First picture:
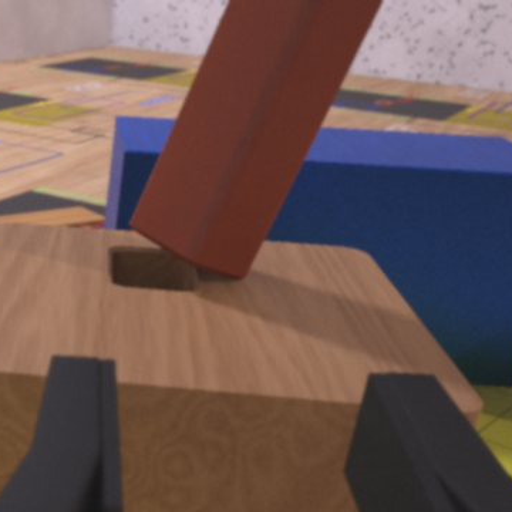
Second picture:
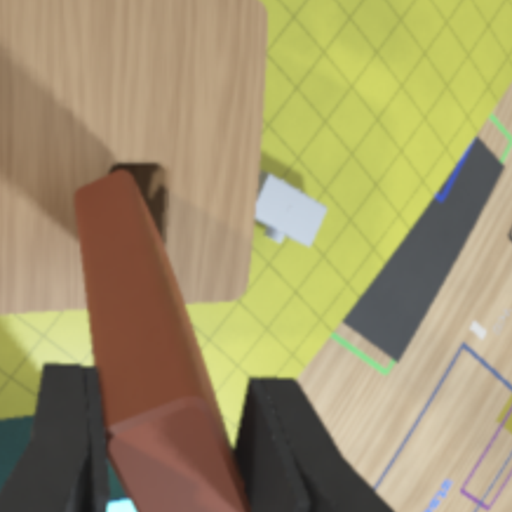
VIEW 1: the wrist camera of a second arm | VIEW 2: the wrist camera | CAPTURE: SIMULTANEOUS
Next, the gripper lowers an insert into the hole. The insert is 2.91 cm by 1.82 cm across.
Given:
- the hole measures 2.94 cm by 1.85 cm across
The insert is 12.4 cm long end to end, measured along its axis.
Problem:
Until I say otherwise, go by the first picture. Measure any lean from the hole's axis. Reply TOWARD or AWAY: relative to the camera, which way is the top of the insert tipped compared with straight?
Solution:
AWAY

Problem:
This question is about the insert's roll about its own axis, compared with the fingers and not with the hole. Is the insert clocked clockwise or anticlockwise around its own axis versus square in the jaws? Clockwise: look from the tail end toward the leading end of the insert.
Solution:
Anticlockwise

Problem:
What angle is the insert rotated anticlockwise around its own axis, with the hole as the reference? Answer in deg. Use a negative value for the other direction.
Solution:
29

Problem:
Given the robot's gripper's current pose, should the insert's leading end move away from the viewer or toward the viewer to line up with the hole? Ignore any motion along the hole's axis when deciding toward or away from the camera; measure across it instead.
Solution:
Toward

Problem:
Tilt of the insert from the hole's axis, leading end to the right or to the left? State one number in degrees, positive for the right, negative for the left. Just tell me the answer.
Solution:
-17

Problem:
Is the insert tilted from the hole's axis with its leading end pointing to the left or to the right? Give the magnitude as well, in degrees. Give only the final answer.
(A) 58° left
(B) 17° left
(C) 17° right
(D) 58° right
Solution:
B

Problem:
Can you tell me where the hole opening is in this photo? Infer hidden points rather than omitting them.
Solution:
x=151, y=267

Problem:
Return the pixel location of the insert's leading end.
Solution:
x=183, y=254

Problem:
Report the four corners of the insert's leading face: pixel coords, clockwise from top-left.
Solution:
x=128, y=227, x=178, y=244, x=242, y=282, x=190, y=265

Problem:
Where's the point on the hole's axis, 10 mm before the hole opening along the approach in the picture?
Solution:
x=157, y=225

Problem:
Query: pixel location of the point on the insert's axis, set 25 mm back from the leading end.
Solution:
x=232, y=150

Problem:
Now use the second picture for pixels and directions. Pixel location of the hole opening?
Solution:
x=137, y=212

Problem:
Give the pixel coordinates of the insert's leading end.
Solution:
x=119, y=221

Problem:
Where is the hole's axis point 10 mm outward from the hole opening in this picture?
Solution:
x=152, y=219

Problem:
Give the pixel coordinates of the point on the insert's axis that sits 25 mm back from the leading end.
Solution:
x=127, y=253

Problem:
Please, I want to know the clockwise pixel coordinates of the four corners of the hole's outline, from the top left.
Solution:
x=110, y=162, x=168, y=163, x=161, y=260, x=106, y=262

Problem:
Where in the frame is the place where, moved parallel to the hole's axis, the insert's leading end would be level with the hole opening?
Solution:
x=115, y=219

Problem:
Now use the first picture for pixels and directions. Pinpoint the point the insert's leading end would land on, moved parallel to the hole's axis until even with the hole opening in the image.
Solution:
x=181, y=267
